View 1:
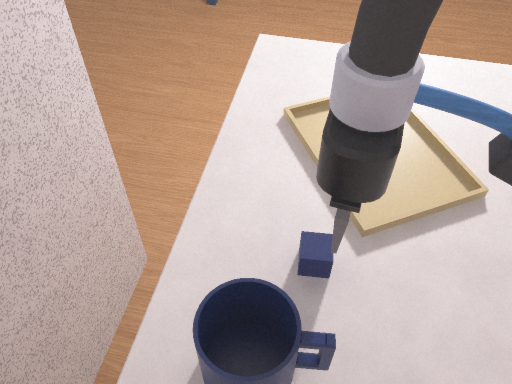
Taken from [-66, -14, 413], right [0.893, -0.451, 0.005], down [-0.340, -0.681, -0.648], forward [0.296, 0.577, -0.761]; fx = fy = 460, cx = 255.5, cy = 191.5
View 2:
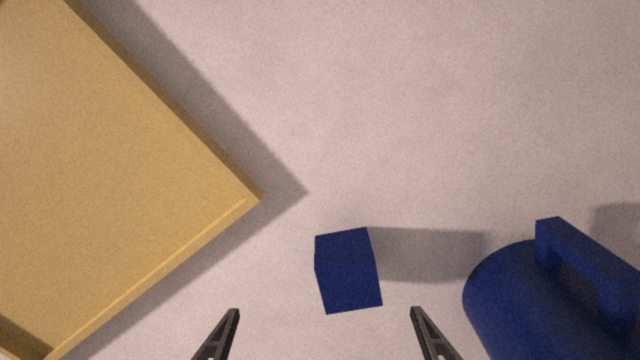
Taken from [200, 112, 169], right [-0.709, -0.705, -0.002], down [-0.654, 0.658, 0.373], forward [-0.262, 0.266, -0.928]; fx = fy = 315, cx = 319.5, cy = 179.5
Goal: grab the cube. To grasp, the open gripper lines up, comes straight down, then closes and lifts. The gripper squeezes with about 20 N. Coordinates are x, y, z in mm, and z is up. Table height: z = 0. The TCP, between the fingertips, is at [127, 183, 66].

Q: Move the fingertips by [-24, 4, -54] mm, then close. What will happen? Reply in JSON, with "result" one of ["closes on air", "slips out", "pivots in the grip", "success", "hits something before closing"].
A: {"result": "success"}
